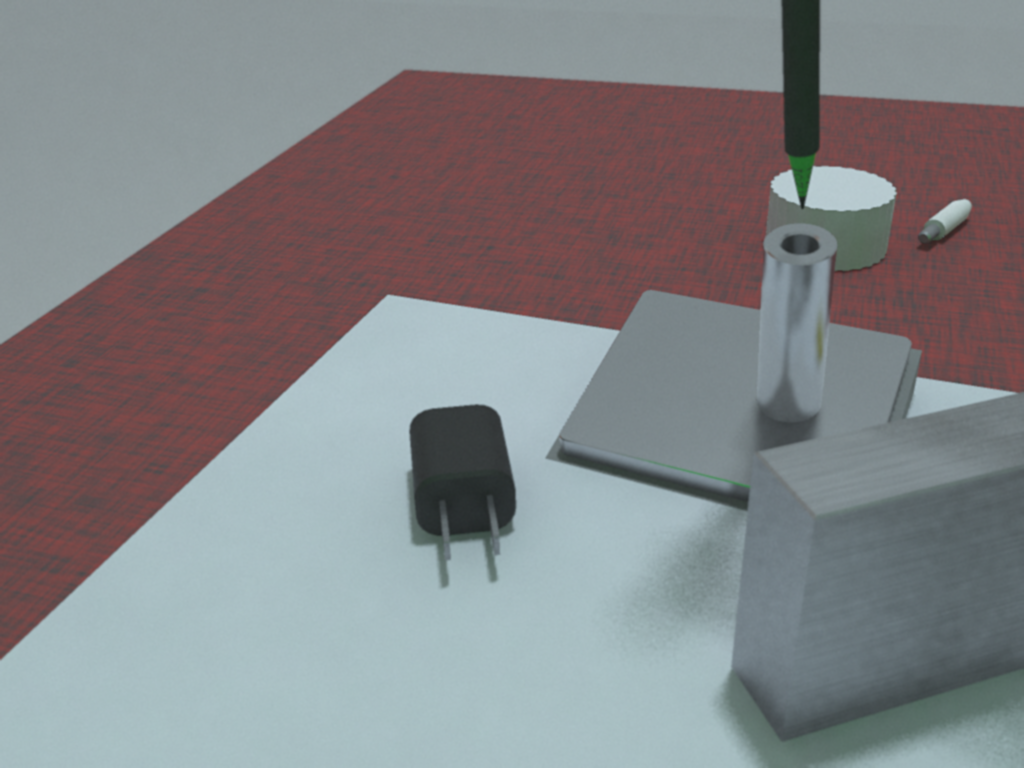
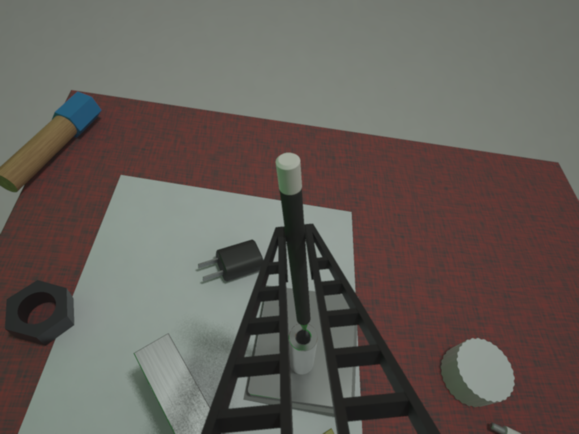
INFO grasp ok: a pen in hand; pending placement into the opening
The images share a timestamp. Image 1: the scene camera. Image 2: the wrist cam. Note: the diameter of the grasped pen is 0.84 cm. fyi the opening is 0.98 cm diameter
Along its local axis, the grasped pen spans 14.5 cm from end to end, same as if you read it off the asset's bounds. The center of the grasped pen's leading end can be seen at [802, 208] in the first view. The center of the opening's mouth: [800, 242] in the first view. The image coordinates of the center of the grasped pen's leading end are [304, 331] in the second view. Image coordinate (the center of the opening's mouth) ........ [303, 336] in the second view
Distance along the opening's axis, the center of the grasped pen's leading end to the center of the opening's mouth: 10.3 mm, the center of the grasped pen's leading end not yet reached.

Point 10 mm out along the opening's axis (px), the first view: [802, 210]
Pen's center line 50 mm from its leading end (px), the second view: [301, 293]
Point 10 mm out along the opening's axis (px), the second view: [303, 331]
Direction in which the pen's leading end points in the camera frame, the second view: [0.07, 0.63, 0.77]
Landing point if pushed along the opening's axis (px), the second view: [304, 336]
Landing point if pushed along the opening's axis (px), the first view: [800, 241]

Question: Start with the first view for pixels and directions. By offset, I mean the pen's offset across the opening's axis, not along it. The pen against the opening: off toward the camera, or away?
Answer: away

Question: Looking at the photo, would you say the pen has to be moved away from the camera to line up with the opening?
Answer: No

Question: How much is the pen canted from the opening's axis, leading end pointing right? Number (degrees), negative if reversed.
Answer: 4

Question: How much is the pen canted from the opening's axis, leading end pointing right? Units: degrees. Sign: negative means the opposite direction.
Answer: 4

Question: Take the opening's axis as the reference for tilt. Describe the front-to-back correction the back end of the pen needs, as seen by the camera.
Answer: Leaning away from the camera

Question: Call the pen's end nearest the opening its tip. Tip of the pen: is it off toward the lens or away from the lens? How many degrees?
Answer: Away from the lens, 3°
